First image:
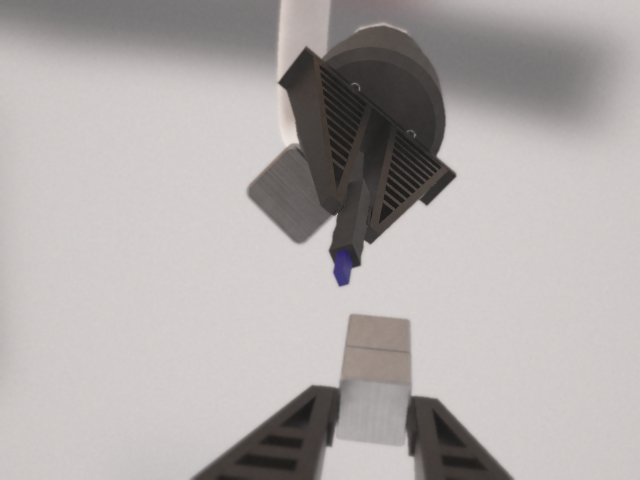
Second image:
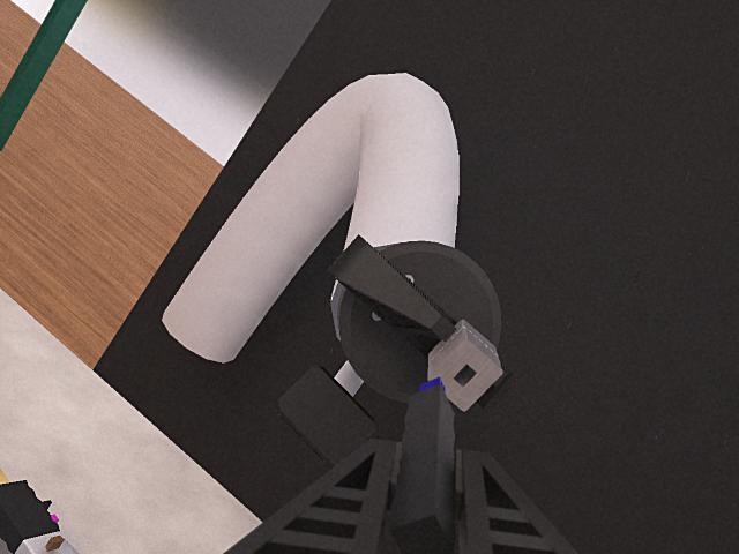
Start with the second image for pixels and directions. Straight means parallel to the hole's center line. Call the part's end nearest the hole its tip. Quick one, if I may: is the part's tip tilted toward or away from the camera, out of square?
Toward
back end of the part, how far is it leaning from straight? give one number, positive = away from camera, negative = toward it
+2°
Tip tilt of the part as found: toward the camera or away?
As found, the tip is tilted 2° toward the camera.
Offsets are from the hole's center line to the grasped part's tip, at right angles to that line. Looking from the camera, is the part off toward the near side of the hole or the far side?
Near side
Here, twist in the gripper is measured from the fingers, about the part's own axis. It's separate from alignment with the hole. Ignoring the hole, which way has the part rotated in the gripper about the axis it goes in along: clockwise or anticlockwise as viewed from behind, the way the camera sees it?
anticlockwise
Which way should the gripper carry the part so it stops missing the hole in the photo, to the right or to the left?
It should carry it to the right.
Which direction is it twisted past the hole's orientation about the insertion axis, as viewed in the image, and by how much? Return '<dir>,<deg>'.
clockwise,24
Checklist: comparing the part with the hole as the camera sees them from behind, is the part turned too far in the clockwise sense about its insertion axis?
Yes
